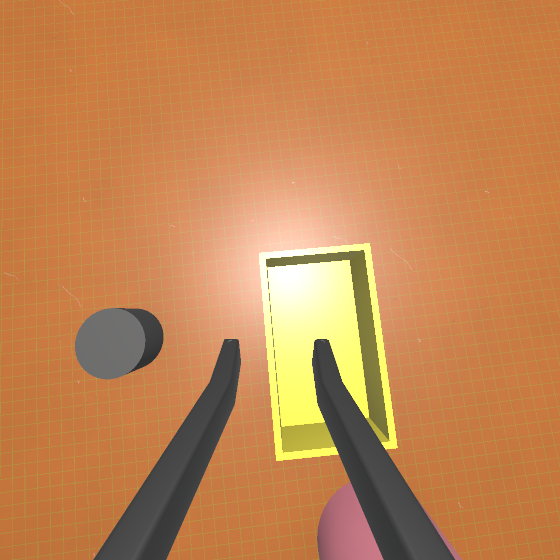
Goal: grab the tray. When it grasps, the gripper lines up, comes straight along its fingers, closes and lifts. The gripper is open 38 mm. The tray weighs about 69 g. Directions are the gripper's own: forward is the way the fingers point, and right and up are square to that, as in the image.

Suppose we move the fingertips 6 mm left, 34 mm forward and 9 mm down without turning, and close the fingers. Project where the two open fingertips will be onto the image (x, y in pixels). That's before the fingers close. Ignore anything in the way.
(237, 320) and (296, 320)

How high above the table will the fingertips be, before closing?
28 mm

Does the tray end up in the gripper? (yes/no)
yes

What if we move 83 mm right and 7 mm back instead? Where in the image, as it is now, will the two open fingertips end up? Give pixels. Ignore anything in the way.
(404, 363) and (479, 363)

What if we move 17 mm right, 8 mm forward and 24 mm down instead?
(272, 368) and (336, 368)
